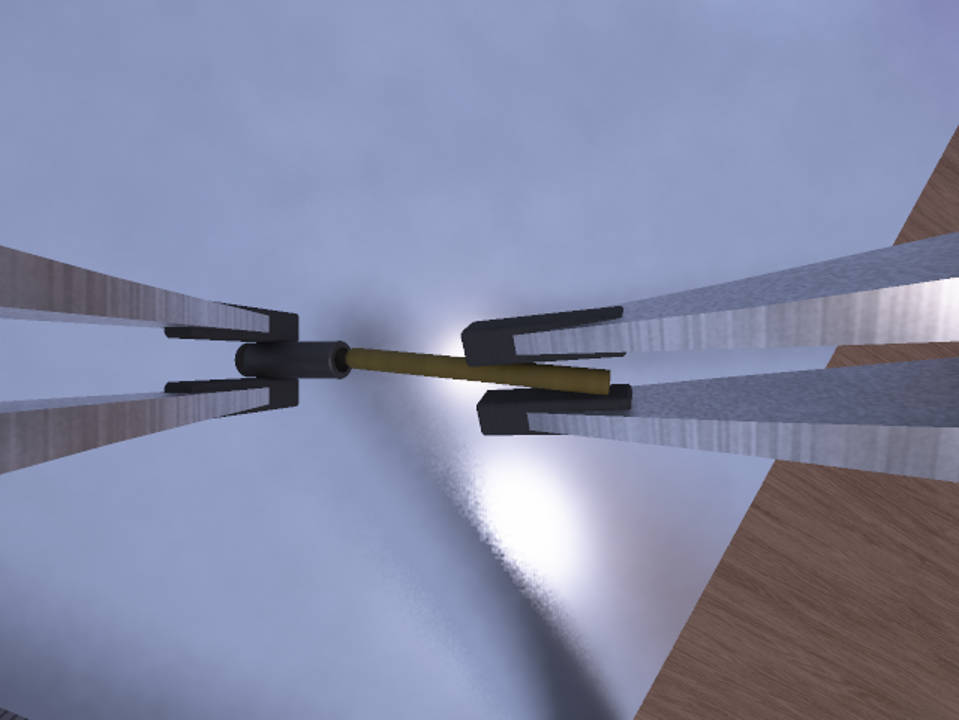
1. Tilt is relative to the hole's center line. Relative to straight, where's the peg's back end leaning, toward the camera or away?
It's leaning away from the camera.

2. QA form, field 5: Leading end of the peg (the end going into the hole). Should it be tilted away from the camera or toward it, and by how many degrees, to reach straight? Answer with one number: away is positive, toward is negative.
2°

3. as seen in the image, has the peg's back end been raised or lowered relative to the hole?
it's been lowered.

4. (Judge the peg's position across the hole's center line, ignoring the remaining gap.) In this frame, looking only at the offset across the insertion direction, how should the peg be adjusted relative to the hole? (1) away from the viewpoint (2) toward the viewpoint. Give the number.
2

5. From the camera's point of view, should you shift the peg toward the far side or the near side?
The near side

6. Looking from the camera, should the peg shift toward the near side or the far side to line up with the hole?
Near side
